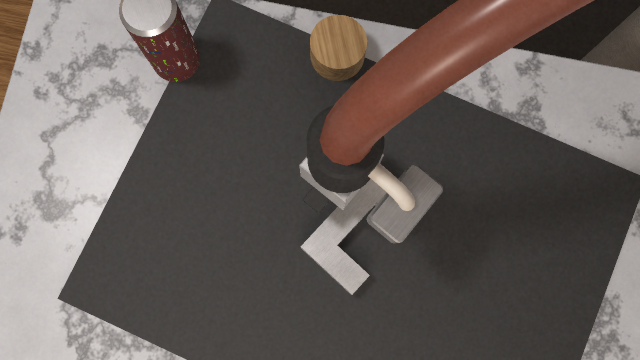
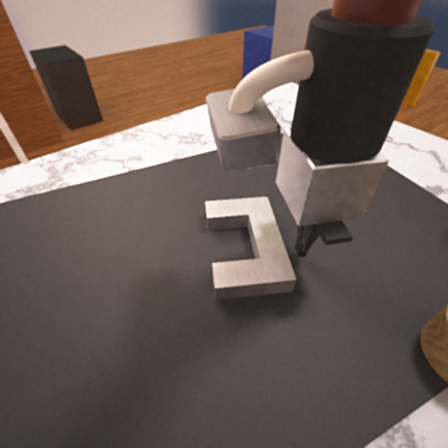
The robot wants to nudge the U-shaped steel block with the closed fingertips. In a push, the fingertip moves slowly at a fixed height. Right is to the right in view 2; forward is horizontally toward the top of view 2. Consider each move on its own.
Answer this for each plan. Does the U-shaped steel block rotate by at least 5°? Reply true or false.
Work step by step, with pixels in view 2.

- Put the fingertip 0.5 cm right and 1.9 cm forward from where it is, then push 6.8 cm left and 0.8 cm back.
Center of mass: (250, 241)
Path: (301, 237) to (237, 243)
The line of the push goes through the center of mass.
That leaves almost no lever to turn it.
Answer: false

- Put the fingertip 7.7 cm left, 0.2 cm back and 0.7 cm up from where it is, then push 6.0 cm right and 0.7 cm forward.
Center of mass: (250, 241)
Path: (223, 249) to (283, 243)
Looking along the push, its line passes 1.1 cm right of the center of mass.
Pushing on the right turns it counterclockwise.
Answer: true

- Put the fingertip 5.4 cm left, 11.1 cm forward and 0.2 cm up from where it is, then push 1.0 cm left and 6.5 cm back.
Center of mass: (250, 241)
Path: (241, 182) to (235, 218)
Looking along the push, its line passes 2.1 cm right of the center of mass.
Pushing on the right turns it counterclockwise.
Answer: true

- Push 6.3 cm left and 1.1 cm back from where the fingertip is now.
Center of mass: (250, 241)
Path: (300, 251) to (237, 260)
Looking along the push, its line passes 2.2 cm left of the center of mass.
Pushing on the left turns it clockwise.
Answer: true

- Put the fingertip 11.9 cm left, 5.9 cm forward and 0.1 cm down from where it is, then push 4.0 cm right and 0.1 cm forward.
Center of mass: (250, 241)
Path: (186, 212) to (221, 211)
Looking along the push, its line passes 4.8 cm left of the center of mass.
Pushing on the left turns it clockwise.
Answer: true
